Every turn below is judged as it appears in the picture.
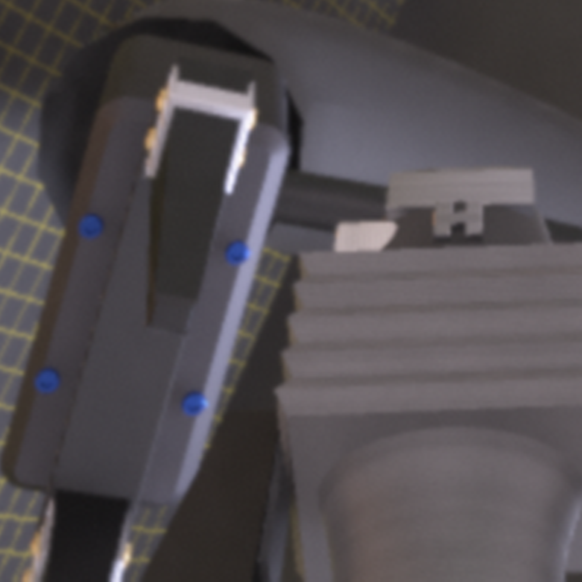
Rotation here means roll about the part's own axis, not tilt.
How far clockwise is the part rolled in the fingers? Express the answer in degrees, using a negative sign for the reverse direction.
0
